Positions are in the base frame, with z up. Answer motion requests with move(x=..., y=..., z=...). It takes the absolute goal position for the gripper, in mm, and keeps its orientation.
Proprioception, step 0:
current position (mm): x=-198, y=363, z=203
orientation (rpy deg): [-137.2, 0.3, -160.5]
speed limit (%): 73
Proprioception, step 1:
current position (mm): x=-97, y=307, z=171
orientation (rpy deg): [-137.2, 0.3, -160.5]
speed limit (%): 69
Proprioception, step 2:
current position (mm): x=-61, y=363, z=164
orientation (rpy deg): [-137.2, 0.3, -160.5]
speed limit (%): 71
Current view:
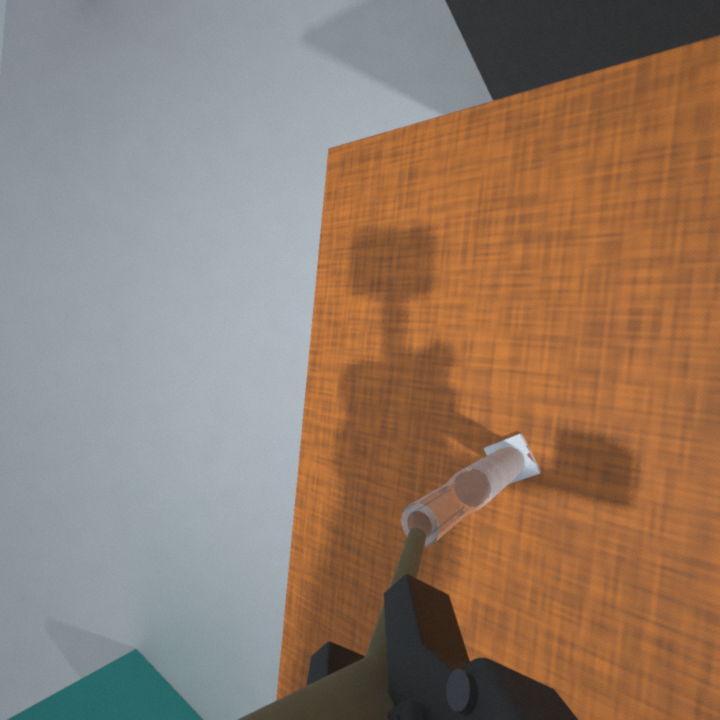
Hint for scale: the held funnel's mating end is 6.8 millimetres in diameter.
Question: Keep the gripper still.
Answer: move(x=-61, y=363, z=164)
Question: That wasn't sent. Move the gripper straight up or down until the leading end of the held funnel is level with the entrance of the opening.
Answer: move(x=-61, y=363, z=159)
